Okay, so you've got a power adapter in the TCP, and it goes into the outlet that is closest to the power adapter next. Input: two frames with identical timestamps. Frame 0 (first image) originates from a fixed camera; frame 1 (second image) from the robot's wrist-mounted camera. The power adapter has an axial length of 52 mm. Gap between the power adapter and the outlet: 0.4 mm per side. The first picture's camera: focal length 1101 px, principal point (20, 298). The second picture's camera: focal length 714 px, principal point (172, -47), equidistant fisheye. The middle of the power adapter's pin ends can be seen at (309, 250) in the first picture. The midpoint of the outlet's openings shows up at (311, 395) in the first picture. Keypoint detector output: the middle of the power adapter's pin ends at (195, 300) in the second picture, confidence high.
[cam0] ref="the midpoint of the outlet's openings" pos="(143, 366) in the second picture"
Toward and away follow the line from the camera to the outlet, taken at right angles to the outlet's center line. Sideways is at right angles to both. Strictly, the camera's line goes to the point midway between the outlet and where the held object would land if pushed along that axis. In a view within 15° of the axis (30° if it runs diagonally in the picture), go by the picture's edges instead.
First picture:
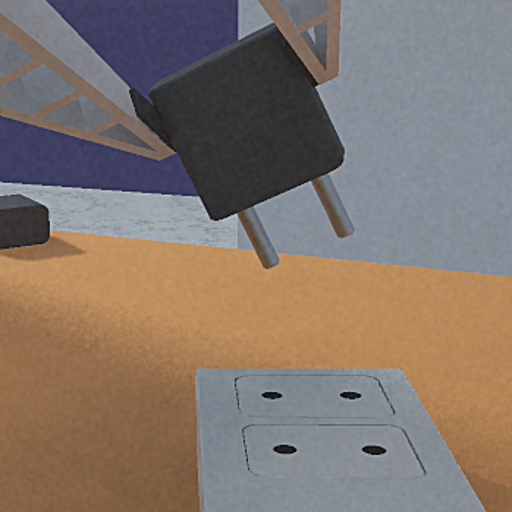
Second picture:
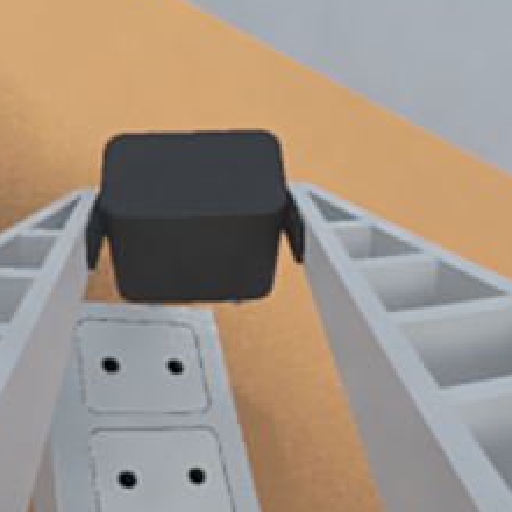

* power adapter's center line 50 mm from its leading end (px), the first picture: (218, 63)
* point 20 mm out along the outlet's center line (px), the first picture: (312, 318)
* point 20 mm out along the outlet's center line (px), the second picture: (172, 336)
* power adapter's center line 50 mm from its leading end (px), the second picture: (193, 176)
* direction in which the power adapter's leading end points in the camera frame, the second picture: [0.03, 0.82, 0.57]
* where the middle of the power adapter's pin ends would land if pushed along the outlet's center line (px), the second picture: (139, 361)
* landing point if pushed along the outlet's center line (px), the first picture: (306, 393)

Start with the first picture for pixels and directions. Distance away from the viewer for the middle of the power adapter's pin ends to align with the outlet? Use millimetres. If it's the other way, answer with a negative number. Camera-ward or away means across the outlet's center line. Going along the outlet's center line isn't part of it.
-1.5

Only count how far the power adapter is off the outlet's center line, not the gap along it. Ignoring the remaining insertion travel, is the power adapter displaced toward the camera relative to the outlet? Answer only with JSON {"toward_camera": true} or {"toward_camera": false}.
{"toward_camera": false}

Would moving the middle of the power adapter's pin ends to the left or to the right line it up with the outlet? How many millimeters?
right, 1.2 mm

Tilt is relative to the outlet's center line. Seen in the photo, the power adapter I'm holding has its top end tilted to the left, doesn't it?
Yes

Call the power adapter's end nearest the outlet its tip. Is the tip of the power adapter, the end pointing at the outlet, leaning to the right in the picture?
Yes

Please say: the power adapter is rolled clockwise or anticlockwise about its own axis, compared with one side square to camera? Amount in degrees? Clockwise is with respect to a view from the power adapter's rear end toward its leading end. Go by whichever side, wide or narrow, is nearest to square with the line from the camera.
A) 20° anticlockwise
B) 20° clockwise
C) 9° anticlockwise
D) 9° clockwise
D

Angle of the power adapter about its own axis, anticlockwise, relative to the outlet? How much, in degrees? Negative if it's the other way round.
-9
